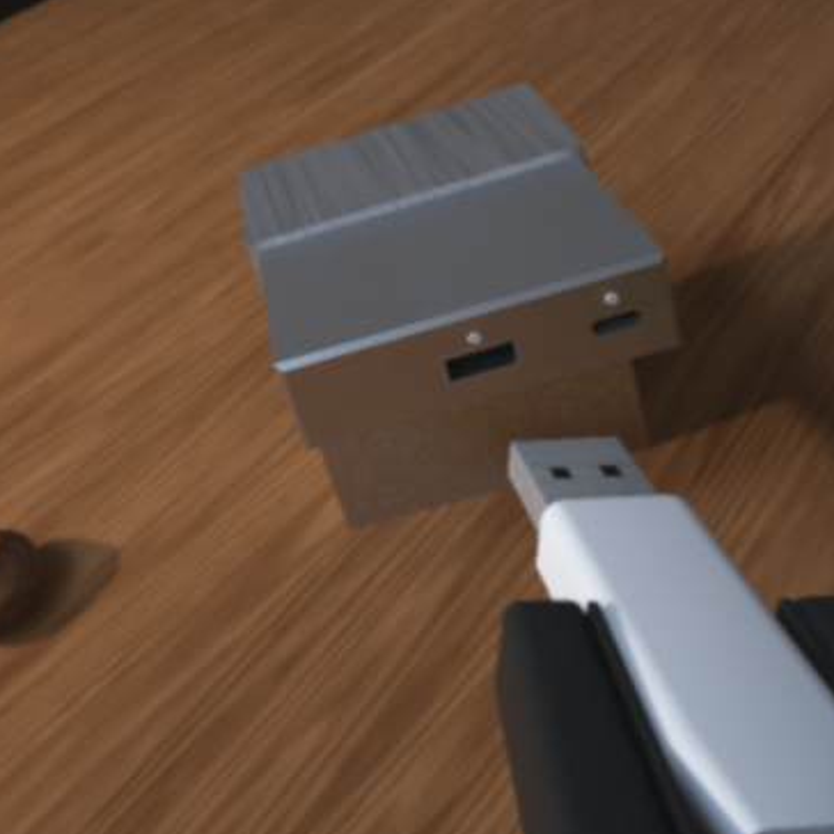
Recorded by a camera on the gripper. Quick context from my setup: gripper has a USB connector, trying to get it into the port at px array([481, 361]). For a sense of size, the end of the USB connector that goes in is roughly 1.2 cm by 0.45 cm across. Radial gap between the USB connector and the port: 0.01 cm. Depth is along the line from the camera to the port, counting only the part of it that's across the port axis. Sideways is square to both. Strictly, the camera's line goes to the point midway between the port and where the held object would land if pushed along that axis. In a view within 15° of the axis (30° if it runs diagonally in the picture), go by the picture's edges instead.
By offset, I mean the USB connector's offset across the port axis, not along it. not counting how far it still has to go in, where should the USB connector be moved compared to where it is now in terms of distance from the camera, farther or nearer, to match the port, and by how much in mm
farther, 29.1 mm
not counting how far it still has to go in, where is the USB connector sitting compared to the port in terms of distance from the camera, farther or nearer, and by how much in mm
nearer, 29.1 mm
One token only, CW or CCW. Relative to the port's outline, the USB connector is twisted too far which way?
CW
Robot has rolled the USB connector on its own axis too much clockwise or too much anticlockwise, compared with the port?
clockwise
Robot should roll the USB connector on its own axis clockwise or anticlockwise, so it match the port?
anticlockwise
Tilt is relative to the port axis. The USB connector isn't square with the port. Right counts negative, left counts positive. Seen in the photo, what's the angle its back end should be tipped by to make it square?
3°
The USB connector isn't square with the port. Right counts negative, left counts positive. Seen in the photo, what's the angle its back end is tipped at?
-3°
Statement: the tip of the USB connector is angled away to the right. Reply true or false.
false
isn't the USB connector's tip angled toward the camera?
no
